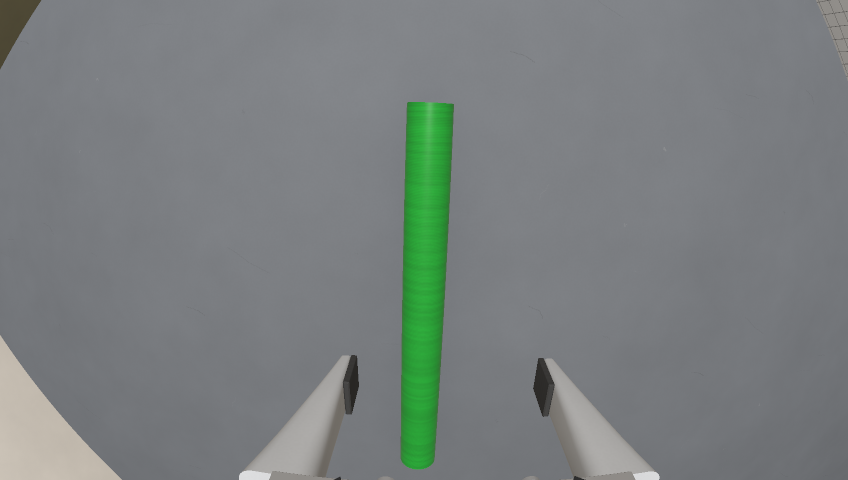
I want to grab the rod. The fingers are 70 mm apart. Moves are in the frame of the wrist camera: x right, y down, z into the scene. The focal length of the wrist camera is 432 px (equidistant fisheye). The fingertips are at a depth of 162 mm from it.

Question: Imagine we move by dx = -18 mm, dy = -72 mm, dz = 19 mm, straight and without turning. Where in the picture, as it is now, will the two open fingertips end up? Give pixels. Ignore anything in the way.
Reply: (322, 191) and (486, 195)

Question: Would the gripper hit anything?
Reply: No.
